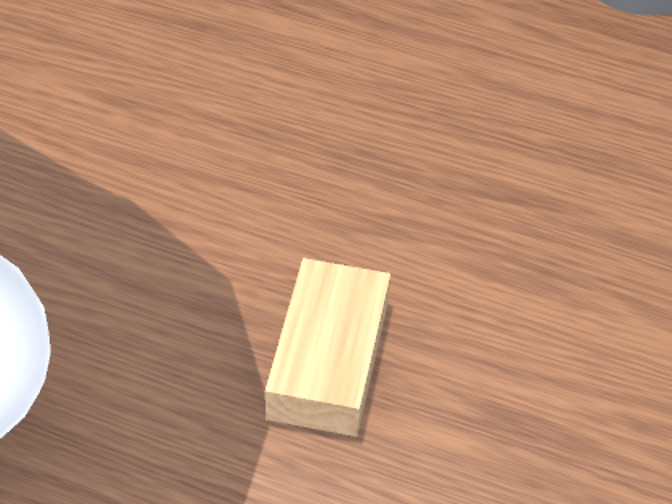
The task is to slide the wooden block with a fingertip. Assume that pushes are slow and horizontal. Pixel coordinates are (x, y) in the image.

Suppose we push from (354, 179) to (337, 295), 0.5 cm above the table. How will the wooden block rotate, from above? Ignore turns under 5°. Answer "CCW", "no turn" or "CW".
no turn
